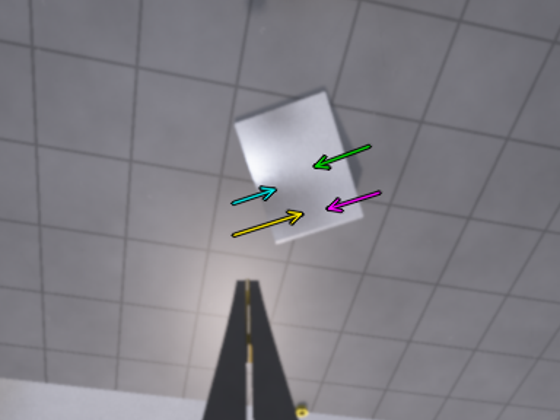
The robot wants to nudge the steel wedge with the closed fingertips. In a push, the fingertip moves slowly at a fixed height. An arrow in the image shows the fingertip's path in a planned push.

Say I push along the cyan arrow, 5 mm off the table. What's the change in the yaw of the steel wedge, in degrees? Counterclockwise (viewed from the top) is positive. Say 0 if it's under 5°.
0
